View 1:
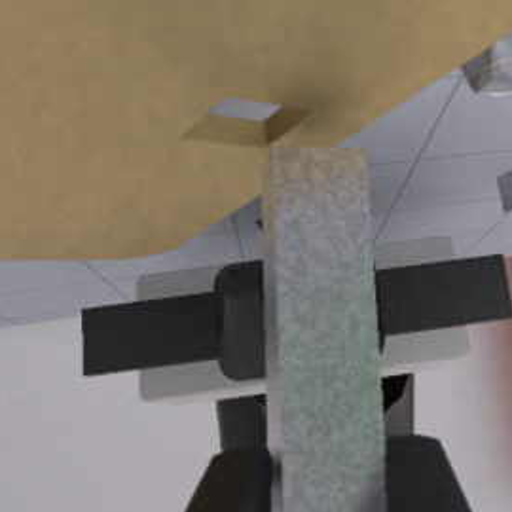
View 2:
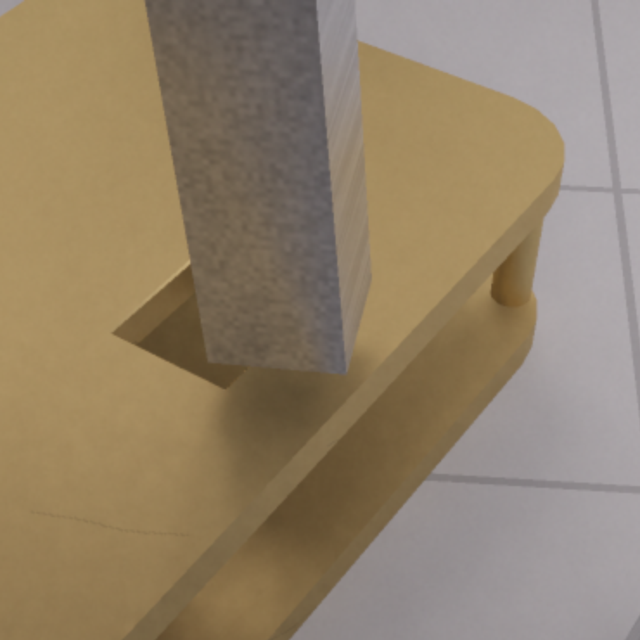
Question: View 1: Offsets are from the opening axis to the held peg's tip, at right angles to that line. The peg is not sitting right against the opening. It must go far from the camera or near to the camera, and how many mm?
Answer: Near to the camera, by 5 mm.
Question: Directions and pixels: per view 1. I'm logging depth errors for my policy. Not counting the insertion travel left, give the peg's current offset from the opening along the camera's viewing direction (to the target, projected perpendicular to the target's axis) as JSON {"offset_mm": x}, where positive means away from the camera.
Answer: {"offset_mm": 5}
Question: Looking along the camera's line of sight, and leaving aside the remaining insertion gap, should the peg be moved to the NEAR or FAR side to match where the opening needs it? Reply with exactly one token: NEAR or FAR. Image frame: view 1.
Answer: NEAR
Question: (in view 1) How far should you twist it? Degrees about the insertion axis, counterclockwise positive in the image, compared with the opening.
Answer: -22
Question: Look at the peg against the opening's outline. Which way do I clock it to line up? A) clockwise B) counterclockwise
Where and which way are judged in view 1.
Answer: A
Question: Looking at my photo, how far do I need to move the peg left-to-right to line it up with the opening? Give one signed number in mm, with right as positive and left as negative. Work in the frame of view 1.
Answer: -8 mm
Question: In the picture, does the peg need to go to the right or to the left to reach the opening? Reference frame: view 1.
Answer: It needs to go to the left.
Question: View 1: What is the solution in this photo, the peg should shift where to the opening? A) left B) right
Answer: A
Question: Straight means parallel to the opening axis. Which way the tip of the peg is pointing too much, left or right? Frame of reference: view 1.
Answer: It points too much to the right.
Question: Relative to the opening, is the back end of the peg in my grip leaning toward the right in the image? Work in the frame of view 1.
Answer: No
